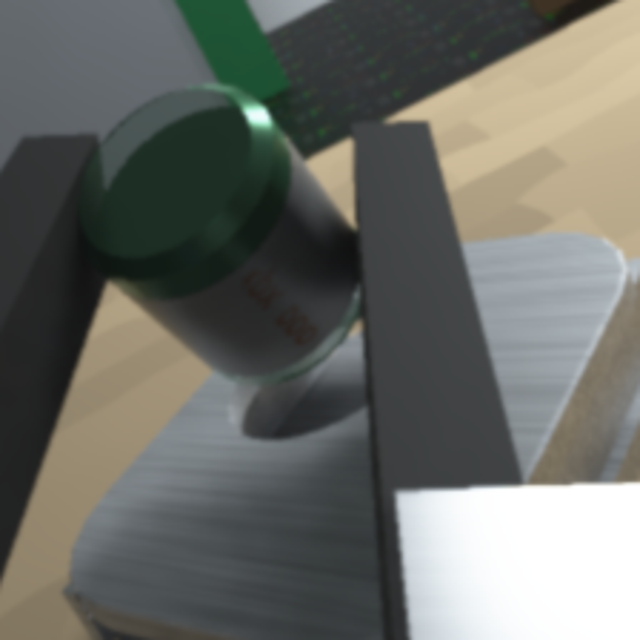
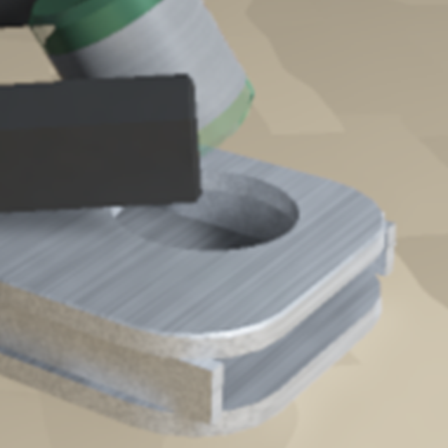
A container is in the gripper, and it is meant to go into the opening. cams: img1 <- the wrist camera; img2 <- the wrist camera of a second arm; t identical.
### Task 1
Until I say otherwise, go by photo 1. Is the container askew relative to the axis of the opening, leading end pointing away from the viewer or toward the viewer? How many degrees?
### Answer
29° away
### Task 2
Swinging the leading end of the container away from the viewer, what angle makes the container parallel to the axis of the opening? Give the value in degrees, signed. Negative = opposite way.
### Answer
-29
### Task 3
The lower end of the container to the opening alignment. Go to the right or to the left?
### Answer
Right
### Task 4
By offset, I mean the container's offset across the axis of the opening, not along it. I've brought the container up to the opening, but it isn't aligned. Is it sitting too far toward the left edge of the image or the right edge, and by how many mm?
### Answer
The left edge, 1.2 mm
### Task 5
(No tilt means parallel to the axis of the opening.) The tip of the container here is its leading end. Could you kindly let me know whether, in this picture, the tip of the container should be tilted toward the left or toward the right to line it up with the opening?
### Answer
The tip should be tilted toward the left.
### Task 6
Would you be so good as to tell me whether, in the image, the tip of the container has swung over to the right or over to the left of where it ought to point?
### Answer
It has swung 9° over to the right.
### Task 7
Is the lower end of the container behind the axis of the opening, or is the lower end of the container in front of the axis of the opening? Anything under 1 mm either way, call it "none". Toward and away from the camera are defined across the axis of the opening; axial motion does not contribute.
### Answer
In front
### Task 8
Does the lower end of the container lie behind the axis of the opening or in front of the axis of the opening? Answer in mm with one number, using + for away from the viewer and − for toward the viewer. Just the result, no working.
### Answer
-2.9
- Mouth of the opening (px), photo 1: (327, 361)
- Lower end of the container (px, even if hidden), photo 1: (283, 297)
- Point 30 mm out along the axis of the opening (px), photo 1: (236, 195)
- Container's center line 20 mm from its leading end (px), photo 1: (218, 227)
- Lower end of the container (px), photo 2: (189, 136)
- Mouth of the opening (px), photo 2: (205, 208)
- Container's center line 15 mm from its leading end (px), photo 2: (147, 67)
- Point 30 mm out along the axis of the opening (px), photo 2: (209, 53)
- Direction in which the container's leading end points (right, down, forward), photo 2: [0.51, 0.84, 0.20]
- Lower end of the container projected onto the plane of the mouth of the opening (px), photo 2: (187, 207)
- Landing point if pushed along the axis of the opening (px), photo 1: (325, 373)
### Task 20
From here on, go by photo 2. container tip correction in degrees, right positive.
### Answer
-30
